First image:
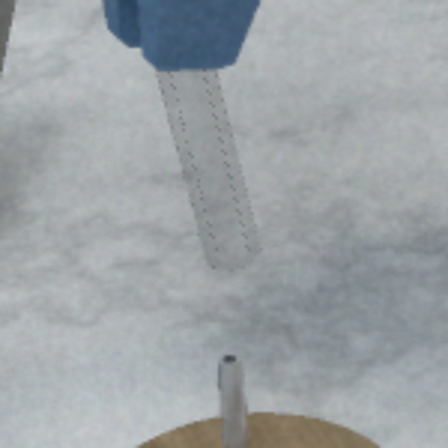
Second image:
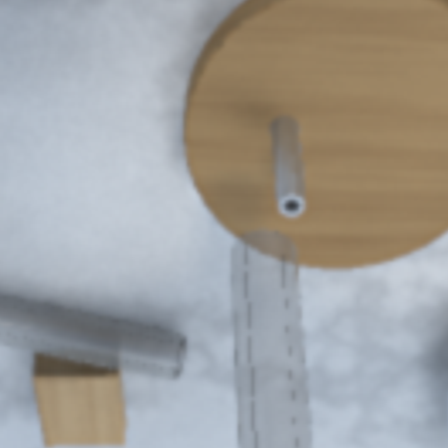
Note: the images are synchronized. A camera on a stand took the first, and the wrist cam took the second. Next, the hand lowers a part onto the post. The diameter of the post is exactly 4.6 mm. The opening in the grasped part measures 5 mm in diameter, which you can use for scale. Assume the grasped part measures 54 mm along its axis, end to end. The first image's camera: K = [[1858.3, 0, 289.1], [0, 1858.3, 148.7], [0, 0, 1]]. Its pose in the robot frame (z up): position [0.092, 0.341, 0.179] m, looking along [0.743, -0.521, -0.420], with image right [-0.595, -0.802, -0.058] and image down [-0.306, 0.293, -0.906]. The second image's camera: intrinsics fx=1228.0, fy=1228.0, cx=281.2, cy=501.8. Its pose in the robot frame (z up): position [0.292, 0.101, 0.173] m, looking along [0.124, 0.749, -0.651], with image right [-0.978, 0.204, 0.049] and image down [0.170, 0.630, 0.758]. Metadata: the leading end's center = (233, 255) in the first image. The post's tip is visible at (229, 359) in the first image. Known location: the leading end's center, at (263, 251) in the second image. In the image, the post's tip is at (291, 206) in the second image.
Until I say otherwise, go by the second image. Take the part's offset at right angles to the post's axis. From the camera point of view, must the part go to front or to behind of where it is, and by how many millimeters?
To behind, 4.1 mm
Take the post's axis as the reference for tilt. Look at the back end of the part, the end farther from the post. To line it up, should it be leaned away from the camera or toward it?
Toward it
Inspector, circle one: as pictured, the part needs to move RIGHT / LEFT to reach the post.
Right
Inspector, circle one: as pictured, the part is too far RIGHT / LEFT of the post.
Left
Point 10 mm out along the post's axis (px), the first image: (224, 303)
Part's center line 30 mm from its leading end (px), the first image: (190, 88)
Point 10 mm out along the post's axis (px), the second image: (295, 249)
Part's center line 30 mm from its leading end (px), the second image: (275, 437)
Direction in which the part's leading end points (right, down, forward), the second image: [-0.05, -0.85, 0.52]
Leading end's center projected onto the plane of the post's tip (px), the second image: (259, 184)
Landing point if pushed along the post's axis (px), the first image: (240, 339)
